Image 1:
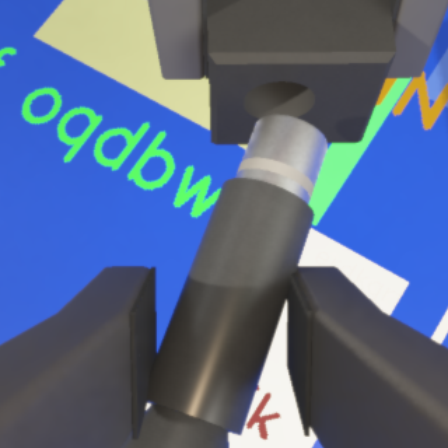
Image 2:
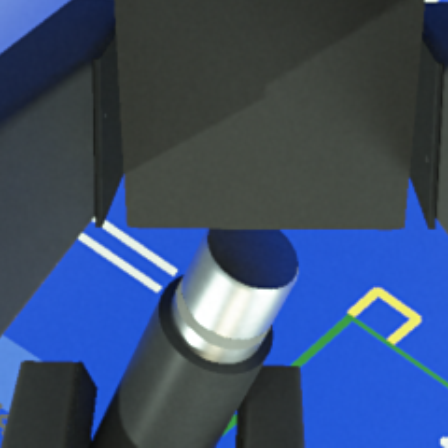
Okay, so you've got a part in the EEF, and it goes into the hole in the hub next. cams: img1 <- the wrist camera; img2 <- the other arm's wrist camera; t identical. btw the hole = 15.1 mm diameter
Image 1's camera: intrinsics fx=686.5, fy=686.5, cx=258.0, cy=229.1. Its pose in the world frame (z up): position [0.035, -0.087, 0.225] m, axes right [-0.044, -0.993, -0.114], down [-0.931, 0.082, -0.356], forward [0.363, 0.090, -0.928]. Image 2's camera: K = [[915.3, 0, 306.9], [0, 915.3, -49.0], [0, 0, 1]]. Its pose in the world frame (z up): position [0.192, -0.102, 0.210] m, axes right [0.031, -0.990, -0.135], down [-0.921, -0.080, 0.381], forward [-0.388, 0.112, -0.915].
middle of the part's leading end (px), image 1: (292, 134)
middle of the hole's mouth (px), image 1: (279, 102)
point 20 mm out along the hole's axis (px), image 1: (284, 189)
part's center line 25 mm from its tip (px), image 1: (250, 250)
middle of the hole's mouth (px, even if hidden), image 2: (243, 167)
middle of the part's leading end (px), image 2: (253, 250)
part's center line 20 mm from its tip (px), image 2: (205, 342)
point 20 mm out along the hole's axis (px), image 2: (243, 276)
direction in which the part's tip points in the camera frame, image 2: [0.39, -0.83, -0.39]
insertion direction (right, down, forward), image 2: [0.03, -0.92, -0.38]
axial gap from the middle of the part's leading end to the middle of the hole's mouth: 11 mm
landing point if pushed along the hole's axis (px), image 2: (254, 189)
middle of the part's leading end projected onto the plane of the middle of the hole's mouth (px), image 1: (289, 88)

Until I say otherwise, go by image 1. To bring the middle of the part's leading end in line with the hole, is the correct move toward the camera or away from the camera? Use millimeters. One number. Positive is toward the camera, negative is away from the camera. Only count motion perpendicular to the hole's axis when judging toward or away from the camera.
-5

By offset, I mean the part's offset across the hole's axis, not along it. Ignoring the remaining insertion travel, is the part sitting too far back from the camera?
No.

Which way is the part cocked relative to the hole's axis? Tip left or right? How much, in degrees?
21° right
